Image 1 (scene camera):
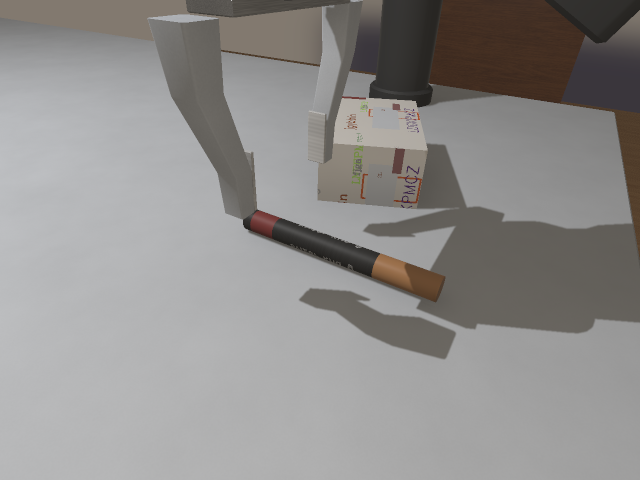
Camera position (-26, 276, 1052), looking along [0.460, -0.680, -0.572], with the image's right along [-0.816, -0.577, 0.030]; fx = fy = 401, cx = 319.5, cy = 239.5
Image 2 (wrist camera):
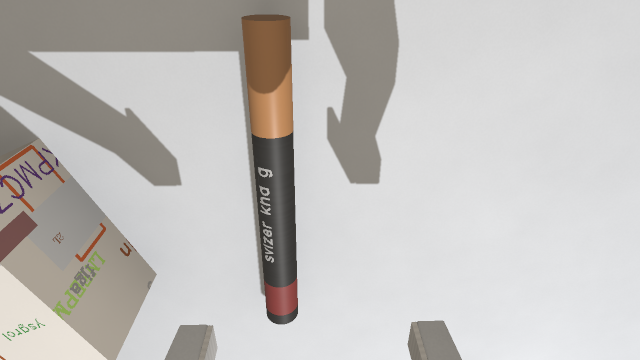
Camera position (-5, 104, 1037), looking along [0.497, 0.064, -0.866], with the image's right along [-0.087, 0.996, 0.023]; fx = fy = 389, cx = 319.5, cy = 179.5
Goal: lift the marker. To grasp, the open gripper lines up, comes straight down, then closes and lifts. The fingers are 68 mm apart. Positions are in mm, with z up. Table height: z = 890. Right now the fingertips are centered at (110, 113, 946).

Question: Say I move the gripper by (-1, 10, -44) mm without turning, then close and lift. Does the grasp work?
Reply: No

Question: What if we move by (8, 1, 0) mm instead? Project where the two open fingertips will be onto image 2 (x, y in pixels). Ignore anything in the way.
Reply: (218, 350) and (406, 346)

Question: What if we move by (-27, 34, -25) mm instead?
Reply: (318, 235) and (496, 233)
